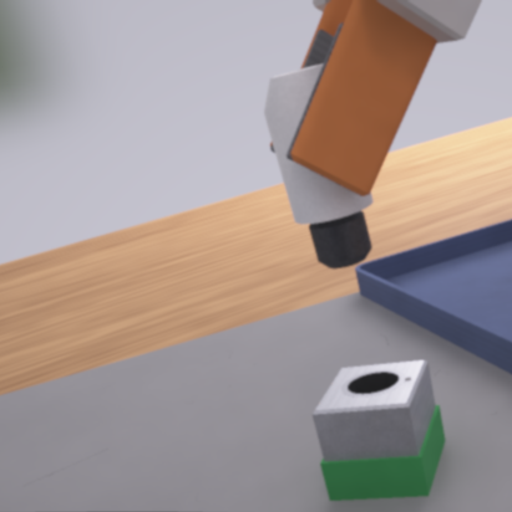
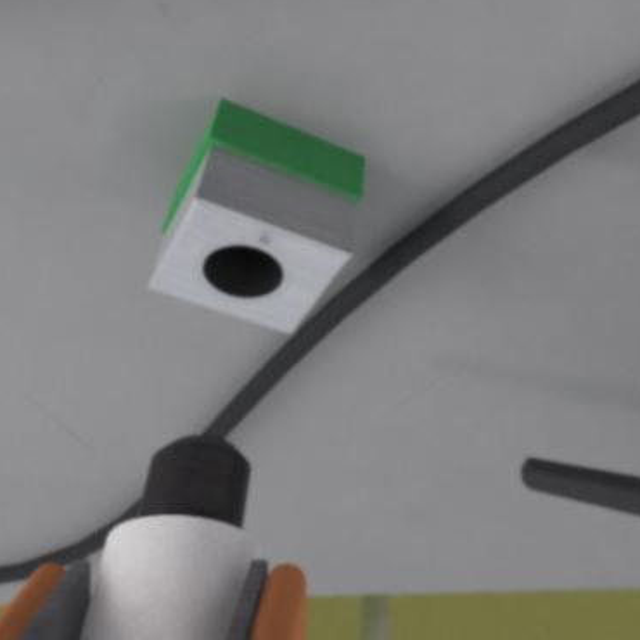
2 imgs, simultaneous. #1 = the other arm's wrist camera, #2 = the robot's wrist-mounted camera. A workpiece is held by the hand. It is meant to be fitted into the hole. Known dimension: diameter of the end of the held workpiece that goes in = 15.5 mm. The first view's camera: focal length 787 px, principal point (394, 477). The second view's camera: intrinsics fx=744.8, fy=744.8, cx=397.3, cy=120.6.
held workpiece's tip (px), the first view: (347, 261)
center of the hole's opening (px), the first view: (373, 382)
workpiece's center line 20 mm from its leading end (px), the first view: (328, 188)
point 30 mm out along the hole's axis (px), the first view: (352, 285)
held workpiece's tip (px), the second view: (204, 451)
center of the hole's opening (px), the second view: (243, 272)
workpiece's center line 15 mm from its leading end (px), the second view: (183, 554)
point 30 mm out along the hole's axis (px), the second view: (213, 412)
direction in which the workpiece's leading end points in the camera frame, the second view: [0.00, -0.65, 0.76]
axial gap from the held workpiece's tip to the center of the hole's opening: 36.7 mm
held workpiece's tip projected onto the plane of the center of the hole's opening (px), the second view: (242, 272)
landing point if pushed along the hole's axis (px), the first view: (372, 382)

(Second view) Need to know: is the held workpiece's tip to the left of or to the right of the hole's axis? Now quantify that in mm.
left, 0.1 mm

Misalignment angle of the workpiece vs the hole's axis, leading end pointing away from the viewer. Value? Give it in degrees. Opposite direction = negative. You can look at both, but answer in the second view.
-2

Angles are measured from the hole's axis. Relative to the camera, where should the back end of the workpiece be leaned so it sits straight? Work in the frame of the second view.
Toward the camera
